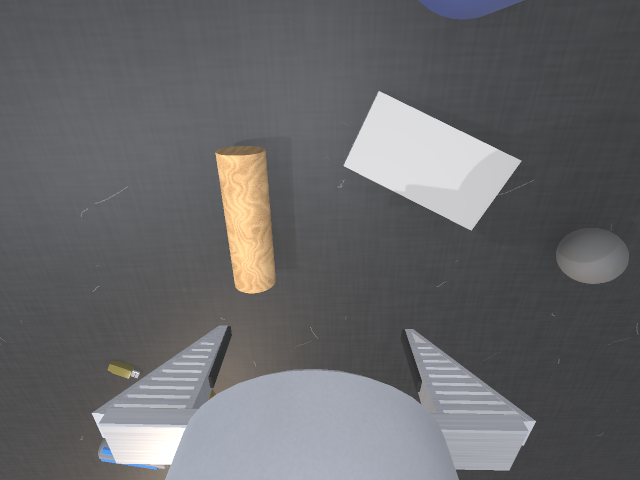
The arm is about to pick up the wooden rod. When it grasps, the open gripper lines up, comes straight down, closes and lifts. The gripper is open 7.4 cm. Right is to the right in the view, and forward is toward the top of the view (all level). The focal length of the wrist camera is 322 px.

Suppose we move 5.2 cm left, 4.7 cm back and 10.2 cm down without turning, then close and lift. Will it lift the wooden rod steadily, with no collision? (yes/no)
no

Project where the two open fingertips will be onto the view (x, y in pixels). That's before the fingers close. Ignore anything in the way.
[205, 285] and [300, 287]

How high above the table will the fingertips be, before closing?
1.2 cm

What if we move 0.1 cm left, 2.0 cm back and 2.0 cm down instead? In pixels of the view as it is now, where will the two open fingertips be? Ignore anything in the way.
[243, 332] and [385, 335]

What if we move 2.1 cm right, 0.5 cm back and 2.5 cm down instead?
[285, 303] and [429, 305]

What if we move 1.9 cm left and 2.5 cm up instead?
[161, 378] and [363, 382]

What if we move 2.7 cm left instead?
[170, 330] and [340, 333]
